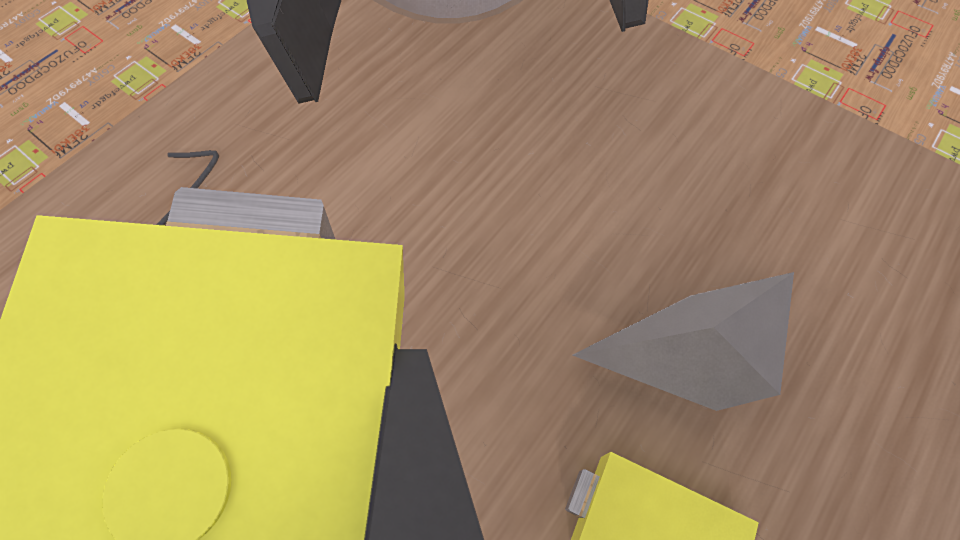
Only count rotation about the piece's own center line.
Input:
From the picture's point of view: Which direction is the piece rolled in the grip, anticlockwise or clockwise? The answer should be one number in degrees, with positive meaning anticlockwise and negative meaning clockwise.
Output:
-8.1
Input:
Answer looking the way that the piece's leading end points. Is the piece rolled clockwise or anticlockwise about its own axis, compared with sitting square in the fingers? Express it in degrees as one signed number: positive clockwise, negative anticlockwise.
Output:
8.1
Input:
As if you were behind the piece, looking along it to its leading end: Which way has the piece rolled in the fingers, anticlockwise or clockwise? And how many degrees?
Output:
Clockwise, 8.1°
